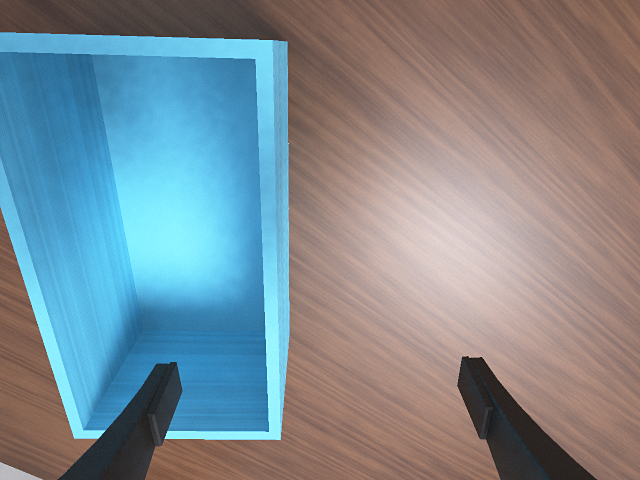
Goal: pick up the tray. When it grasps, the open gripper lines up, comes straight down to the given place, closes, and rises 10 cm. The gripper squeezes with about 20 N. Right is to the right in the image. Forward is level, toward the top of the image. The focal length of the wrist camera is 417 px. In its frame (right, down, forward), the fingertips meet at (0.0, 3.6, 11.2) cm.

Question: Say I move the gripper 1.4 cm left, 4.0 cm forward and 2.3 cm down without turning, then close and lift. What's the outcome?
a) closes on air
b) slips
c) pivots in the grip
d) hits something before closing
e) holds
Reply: e

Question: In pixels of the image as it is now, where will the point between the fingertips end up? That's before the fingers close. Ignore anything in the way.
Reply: (270, 203)

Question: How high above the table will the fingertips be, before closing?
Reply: 5.5 cm

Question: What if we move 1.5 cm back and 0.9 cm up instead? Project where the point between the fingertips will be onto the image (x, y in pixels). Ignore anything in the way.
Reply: (320, 440)

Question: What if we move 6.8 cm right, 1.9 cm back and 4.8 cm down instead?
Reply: (489, 322)

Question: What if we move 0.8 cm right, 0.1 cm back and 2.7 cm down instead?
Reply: (343, 316)
